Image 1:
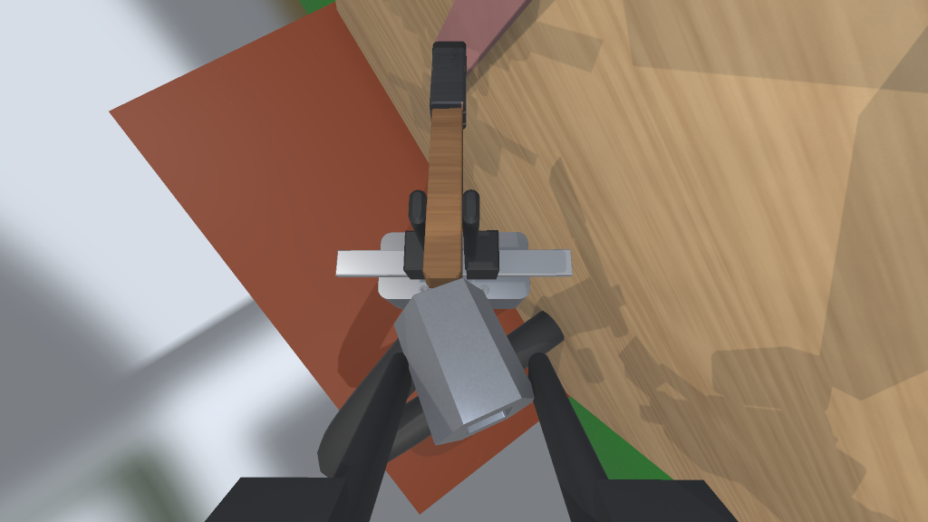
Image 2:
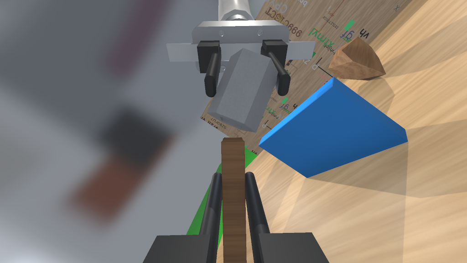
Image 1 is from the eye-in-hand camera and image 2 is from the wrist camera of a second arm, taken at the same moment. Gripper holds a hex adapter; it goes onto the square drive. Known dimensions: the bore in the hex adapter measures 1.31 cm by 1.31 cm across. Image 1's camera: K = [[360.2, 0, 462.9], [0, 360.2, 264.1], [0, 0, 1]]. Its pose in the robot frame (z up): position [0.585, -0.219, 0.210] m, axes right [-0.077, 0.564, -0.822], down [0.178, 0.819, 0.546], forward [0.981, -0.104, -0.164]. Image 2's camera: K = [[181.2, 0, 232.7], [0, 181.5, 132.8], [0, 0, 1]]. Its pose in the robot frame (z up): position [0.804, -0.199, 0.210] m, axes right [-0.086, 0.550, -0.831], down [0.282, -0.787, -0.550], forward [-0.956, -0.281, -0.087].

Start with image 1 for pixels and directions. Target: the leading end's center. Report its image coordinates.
(439, 306)
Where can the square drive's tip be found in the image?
(443, 283)
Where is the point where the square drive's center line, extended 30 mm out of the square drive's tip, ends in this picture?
(440, 376)
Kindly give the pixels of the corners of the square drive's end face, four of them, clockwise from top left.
(425, 277), (458, 277), (459, 289), (429, 289)
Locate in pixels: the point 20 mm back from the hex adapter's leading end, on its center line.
(463, 363)
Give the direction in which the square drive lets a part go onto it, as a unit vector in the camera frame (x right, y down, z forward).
[0.00, -0.90, 0.43]
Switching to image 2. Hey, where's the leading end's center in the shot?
(231, 122)
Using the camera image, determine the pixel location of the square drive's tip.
(232, 137)
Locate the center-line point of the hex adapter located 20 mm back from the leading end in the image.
(244, 91)
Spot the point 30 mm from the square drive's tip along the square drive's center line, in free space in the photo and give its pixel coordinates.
(231, 84)
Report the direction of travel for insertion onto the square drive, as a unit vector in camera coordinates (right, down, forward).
[0.02, 1.00, 0.02]
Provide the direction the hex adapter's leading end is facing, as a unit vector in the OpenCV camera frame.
[-0.38, 0.92, -0.09]
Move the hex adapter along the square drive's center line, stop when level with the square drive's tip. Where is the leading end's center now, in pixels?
(231, 137)
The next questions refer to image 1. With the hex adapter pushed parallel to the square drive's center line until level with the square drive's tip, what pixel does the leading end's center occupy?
(440, 281)
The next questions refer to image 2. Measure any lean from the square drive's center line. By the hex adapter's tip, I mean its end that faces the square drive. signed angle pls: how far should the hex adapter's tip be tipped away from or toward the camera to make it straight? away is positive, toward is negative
+6.5°
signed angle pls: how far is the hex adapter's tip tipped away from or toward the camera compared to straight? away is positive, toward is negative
-6.5°
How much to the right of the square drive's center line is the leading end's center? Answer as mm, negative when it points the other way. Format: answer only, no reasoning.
-1
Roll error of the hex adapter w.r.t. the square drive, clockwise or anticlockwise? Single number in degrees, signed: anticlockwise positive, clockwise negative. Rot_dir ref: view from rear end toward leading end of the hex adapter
-3.6
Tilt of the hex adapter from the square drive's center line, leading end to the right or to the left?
left
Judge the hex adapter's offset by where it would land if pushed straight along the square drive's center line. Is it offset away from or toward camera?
Away
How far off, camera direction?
1 mm too far from the camera.
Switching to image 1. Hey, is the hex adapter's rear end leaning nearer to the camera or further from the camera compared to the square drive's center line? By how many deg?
8.6° nearer
